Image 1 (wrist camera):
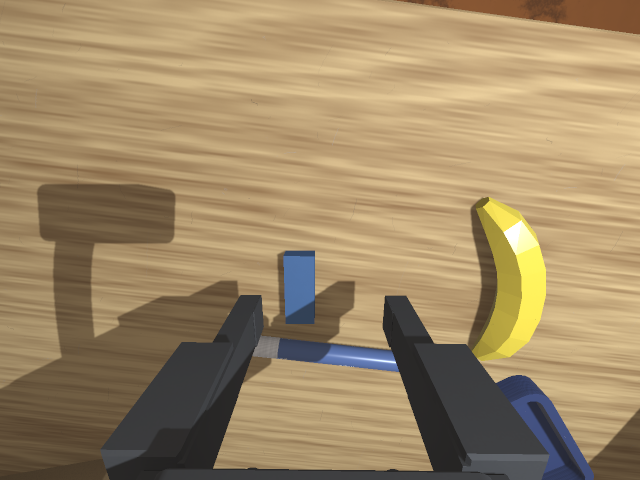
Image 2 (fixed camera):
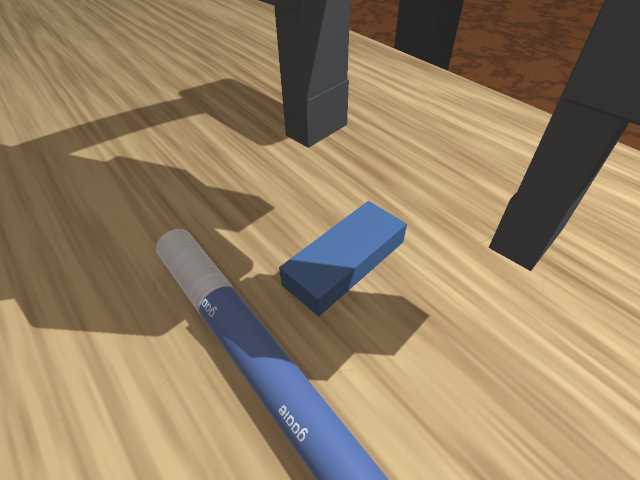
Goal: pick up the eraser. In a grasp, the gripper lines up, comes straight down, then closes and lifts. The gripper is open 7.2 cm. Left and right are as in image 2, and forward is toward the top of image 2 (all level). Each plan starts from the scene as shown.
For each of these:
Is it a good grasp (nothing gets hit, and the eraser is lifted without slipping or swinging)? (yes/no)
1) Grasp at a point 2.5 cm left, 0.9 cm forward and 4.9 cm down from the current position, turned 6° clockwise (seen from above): yes
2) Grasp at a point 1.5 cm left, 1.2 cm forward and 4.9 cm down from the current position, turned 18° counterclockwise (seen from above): yes
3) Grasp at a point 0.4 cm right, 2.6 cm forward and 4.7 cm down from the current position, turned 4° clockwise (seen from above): yes
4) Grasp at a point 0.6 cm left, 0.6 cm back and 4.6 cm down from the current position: yes
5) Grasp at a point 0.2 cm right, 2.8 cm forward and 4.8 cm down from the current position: yes
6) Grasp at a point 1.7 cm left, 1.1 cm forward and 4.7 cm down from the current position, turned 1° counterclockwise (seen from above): yes
